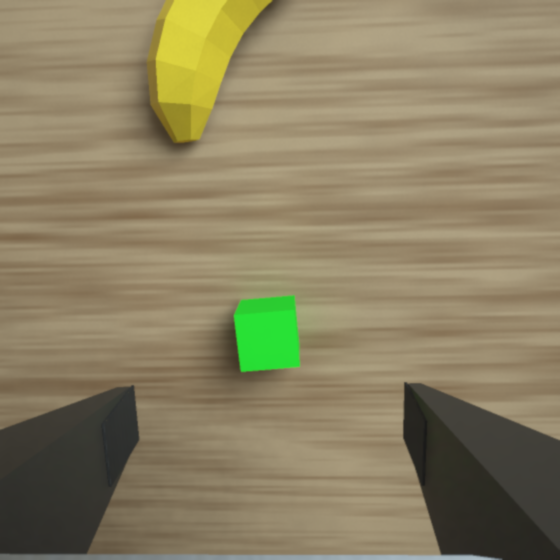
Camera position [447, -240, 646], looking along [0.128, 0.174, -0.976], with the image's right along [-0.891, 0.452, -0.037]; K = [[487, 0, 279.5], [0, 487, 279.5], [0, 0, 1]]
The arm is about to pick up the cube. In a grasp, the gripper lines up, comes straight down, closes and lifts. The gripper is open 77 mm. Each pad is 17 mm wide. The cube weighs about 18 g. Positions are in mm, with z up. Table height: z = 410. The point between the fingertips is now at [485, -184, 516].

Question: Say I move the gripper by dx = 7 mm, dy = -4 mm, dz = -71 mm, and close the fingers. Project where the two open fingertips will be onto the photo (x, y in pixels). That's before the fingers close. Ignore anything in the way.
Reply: [170, 333] and [348, 330]

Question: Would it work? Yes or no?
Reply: No

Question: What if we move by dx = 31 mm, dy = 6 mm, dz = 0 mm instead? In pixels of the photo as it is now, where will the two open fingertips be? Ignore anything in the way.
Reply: [59, 468] and [315, 467]

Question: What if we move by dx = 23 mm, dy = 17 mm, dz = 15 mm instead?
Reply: [80, 522] and [362, 522]
